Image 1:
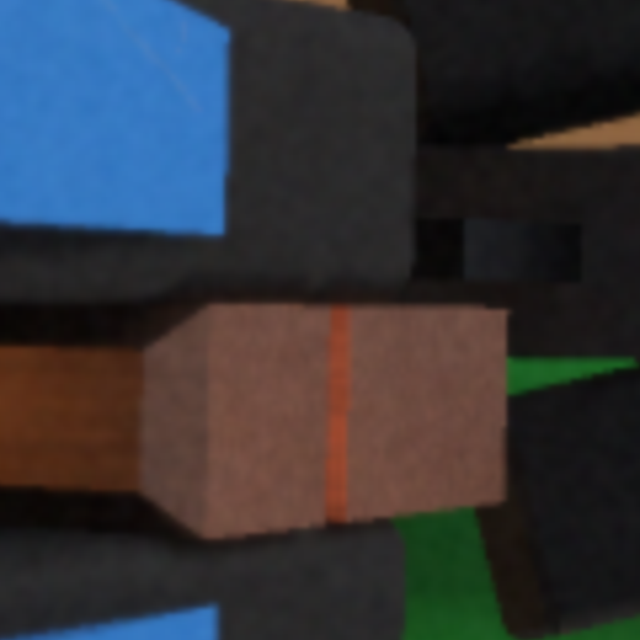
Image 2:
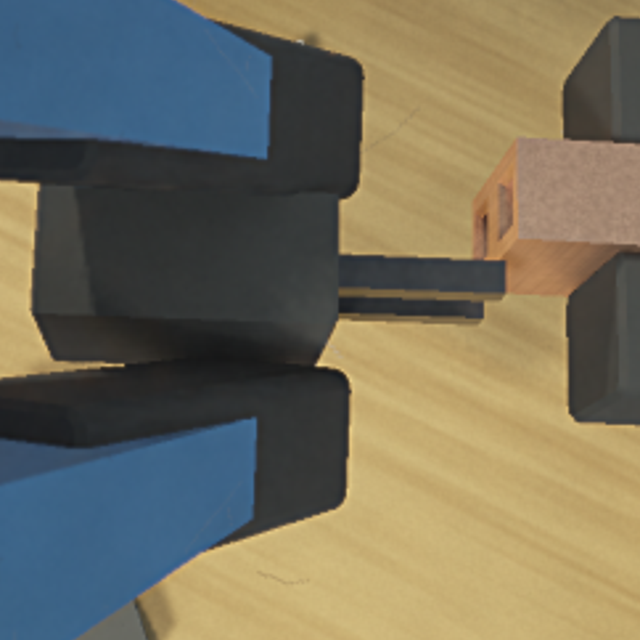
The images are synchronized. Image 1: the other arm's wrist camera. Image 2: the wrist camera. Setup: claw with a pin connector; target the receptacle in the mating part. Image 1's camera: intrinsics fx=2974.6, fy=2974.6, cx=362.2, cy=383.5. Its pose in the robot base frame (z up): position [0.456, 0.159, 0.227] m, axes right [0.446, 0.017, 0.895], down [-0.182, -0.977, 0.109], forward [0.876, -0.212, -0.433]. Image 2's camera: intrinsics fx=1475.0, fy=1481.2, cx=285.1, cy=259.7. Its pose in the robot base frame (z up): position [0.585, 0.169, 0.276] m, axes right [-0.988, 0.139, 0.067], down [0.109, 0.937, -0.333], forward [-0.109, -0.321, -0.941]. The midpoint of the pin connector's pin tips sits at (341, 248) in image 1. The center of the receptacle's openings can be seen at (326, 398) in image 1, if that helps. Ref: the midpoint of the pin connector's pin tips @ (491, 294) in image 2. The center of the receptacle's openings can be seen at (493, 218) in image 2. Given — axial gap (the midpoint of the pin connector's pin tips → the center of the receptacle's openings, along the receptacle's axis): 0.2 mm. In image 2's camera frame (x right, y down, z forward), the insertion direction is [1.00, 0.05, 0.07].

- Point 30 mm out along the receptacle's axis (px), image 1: (617, 385)
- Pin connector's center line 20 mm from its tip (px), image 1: (540, 254)
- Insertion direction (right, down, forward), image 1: [-0.46, 0.02, -0.89]
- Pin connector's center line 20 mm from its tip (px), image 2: (217, 283)
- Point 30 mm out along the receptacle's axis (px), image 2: (86, 195)
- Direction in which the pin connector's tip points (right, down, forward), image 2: [1.00, 0.04, 0.06]
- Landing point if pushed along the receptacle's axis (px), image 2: (494, 294)
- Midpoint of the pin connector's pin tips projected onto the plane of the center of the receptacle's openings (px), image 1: (338, 248)
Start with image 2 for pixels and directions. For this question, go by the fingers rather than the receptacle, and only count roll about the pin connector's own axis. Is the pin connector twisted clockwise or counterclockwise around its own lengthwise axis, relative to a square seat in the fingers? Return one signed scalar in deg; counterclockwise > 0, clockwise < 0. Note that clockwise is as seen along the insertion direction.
16
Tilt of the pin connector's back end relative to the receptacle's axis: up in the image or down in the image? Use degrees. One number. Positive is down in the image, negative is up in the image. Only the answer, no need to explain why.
1
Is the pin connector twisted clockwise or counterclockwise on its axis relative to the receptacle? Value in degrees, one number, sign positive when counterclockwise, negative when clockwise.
-1
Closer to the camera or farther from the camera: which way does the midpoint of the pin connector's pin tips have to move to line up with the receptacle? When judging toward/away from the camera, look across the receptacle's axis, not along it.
Farther
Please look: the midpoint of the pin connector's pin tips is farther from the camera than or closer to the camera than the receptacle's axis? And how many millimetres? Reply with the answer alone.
2 mm closer
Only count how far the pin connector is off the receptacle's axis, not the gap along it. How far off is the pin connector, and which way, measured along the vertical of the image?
6 mm toward the bottom
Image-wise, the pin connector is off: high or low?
Low
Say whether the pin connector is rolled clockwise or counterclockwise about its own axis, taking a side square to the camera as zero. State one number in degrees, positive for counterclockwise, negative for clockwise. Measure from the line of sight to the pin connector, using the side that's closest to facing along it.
14
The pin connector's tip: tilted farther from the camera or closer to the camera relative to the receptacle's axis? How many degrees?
1° closer
